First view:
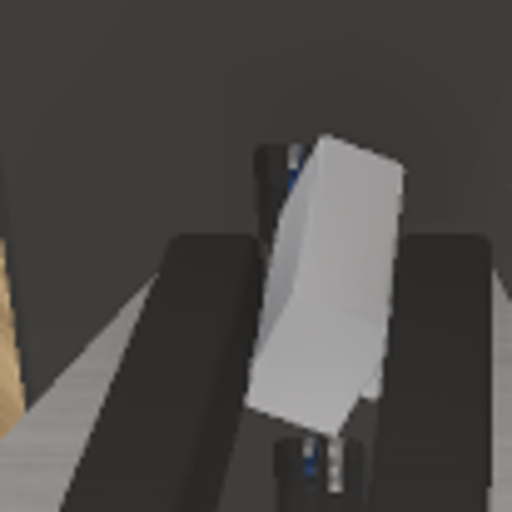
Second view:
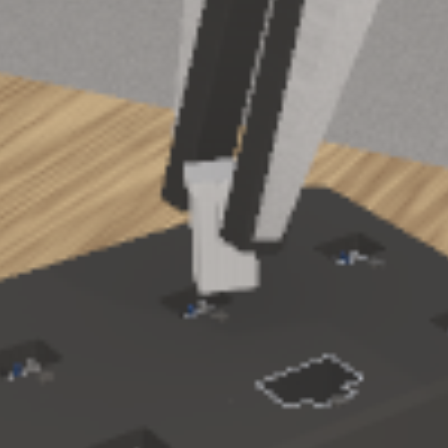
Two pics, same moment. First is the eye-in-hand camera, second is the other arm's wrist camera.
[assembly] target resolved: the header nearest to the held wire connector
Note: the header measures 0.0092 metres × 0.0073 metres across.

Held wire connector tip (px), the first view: (342, 190)
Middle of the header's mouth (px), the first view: (305, 195)
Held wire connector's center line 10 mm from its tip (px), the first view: (327, 285)
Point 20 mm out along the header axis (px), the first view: (277, 388)
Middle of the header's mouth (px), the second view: (196, 300)
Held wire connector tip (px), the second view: (225, 281)
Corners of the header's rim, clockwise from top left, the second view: (155, 299), (208, 281), (236, 300), (182, 319)
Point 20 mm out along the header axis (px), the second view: (195, 174)
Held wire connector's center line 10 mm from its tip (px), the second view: (222, 218)
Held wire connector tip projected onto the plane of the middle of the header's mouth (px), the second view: (225, 302)
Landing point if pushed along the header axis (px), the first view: (345, 162)
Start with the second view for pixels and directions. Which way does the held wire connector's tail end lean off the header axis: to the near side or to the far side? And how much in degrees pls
1° to the far side
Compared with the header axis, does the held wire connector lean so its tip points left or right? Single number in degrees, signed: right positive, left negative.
2
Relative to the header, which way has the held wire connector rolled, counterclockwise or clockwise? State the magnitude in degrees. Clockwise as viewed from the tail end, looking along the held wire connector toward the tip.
25° clockwise
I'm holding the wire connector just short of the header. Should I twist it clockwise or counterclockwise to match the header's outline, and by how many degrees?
Counterclockwise, 25 degrees.
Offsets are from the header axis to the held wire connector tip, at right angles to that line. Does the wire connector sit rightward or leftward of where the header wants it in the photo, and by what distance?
Rightward, 4 mm
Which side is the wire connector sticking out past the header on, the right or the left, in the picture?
right
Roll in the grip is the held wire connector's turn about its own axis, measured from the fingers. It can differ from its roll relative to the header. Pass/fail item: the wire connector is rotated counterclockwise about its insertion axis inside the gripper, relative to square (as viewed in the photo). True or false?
False
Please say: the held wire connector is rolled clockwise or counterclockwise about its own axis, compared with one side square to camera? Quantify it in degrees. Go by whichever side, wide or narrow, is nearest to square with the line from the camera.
Unclear from this view: somewhere between 1° clockwise and 35° counterclockwise. A closer look or another angle would help.
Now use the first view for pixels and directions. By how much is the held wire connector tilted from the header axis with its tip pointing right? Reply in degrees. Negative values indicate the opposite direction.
2
